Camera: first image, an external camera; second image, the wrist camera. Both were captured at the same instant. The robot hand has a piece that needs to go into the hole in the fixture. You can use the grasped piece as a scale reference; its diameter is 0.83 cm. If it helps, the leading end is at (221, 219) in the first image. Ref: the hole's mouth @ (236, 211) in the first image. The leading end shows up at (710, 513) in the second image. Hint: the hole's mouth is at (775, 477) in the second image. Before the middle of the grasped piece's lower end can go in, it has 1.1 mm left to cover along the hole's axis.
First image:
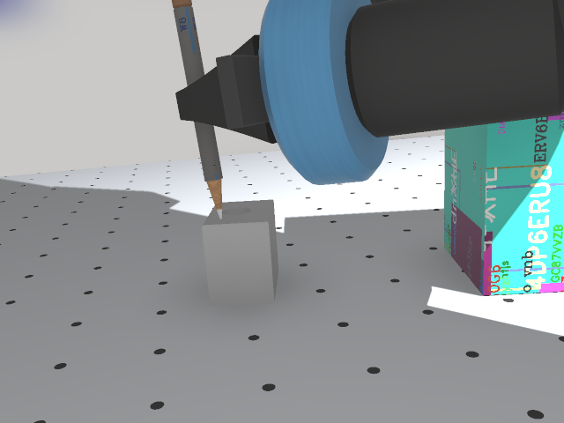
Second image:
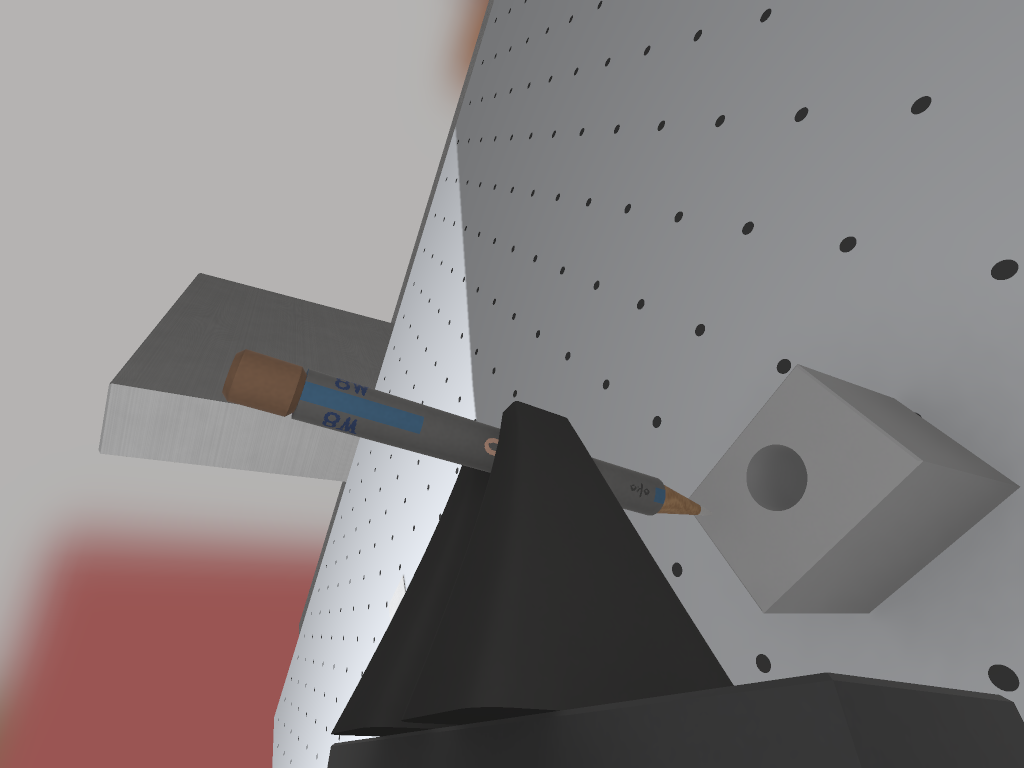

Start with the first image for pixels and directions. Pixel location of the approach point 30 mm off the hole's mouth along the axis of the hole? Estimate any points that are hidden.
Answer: (230, 149)
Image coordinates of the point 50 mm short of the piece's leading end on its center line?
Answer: (201, 108)
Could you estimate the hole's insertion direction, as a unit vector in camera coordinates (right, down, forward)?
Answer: [0.07, 0.96, 0.25]
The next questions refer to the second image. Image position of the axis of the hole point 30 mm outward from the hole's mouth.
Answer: (671, 457)
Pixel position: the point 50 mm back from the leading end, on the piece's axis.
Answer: (527, 460)
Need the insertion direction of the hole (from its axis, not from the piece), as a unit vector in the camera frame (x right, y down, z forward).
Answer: [0.87, 0.20, 0.45]
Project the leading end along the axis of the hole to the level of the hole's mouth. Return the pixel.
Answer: (714, 514)
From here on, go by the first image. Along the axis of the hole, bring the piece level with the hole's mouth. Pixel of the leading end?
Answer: (221, 221)
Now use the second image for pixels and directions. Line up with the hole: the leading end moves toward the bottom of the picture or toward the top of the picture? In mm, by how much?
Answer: up, 10.0 mm
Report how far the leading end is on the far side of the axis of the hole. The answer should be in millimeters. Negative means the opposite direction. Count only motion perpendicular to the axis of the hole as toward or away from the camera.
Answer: 14.5
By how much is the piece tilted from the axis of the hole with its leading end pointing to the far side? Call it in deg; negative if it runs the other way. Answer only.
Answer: -2
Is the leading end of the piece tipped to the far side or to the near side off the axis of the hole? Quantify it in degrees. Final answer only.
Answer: near side, 2°
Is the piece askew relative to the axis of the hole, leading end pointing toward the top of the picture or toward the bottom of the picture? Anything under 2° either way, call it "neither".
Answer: down
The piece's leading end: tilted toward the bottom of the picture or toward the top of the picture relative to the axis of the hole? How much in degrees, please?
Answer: down, 6°
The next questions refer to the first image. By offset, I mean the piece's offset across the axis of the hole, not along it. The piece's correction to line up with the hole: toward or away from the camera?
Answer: Away
